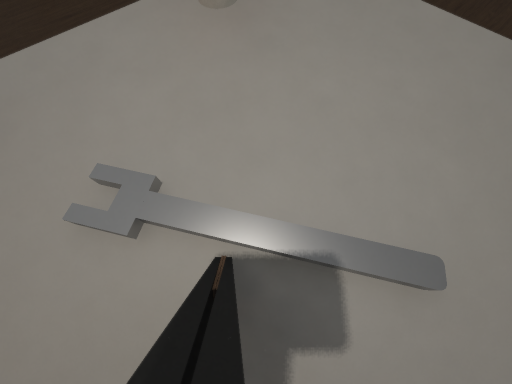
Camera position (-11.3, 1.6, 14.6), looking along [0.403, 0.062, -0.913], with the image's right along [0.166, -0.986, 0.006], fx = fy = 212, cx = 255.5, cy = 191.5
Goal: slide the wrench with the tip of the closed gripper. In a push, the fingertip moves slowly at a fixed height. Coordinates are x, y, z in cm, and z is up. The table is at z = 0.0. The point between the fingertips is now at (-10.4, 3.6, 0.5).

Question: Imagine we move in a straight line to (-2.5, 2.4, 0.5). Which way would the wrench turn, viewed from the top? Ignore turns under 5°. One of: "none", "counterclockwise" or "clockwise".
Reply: counterclockwise

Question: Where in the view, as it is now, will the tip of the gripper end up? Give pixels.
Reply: (262, 162)
